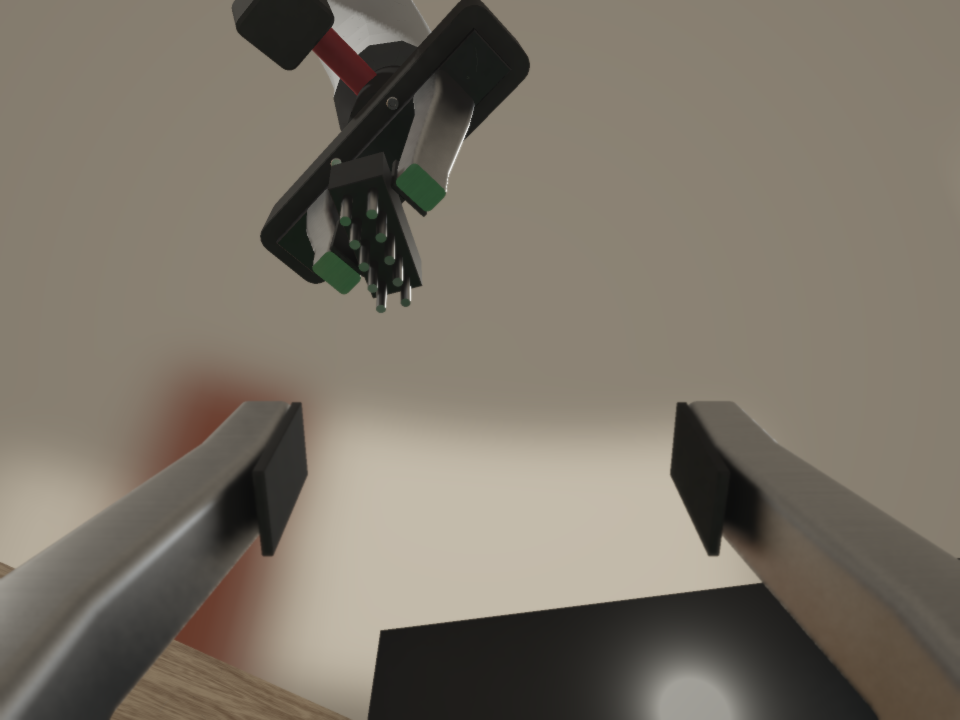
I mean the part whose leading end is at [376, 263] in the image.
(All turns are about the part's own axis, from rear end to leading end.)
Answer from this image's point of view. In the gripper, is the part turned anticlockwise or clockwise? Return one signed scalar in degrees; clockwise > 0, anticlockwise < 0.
29.8

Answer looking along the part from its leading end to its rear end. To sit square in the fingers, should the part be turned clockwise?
no
